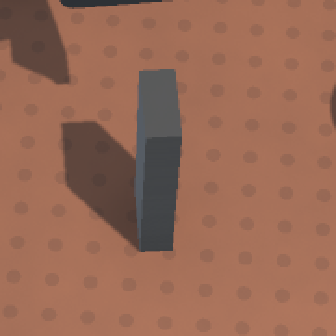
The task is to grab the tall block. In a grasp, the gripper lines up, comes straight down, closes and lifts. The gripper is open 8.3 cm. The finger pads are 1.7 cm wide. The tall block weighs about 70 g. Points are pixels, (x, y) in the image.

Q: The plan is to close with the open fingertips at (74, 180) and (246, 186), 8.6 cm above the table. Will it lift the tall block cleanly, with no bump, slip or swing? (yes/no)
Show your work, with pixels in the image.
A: Way in: clear.
The fingers overlap it by 3.8 cm from their tips.
Width at the pads: 1.7 cm
Once gripped, the pads press on it head-on.
Weight: about 70 g
Center of mass: (156, 165), 1.8 cm horizontally from the middle of where it's gripped
The pads can hold that.
Answer: yes
